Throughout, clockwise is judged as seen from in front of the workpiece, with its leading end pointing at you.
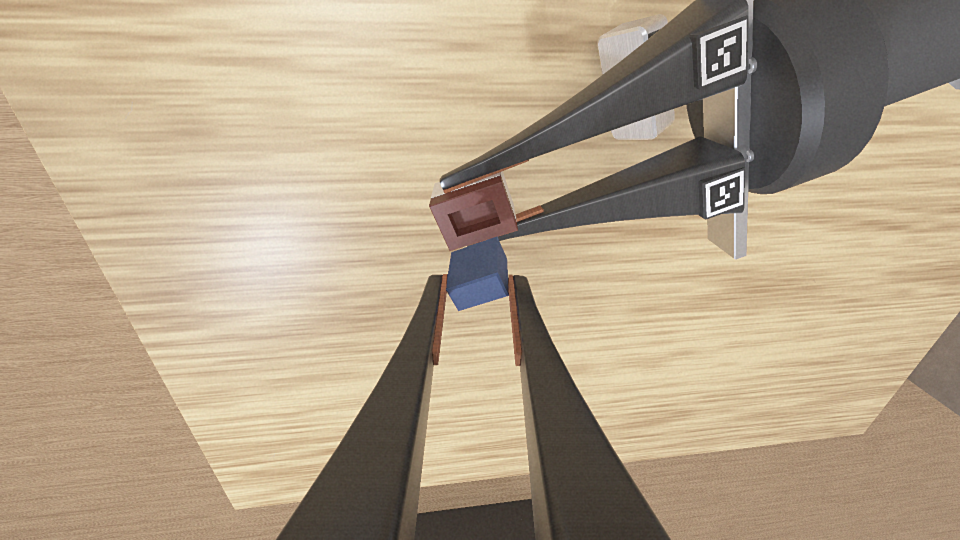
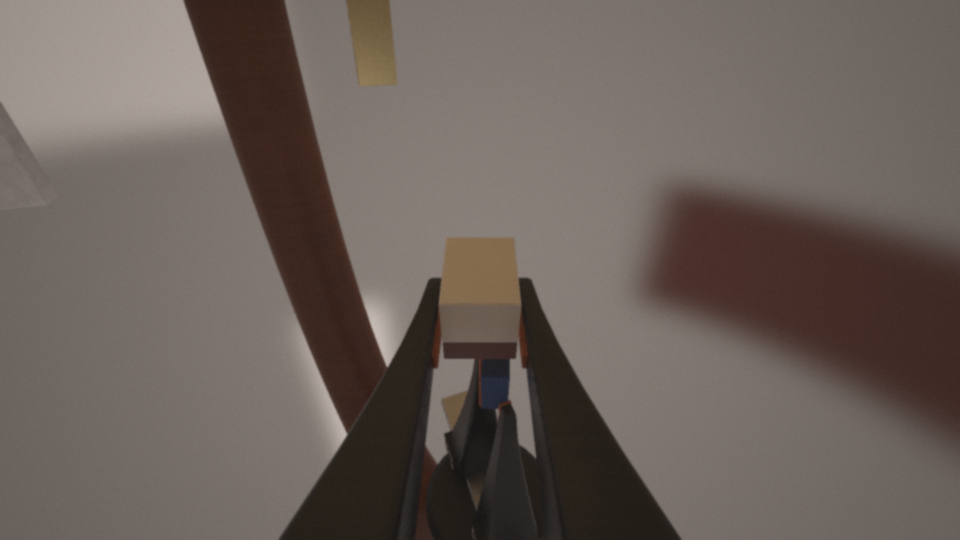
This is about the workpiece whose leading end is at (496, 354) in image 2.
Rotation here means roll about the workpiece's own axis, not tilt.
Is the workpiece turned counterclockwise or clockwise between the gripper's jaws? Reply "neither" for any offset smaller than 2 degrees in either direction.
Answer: Clockwise
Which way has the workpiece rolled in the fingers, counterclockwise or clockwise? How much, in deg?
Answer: Clockwise, 24 degrees
